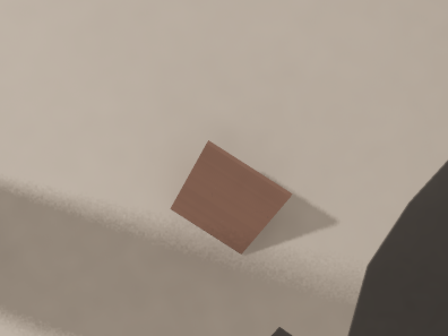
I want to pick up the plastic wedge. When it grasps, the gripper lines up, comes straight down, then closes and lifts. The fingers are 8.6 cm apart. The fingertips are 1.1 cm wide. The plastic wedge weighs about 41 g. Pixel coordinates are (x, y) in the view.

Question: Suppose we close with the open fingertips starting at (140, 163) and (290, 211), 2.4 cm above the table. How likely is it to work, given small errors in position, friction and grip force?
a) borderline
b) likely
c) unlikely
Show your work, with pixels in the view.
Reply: Way in: clear.
The fingers overlap it by 2.1 cm from their tips.
Width at the pads: 5.1 cm
Once gripped, the pads press on it about 10° from head-on.
Weight: about 41 g
Center of mass: (229, 195), 0.6 cm horizontally from the middle of where it's gripped
The pads can hold that.
Answer: b
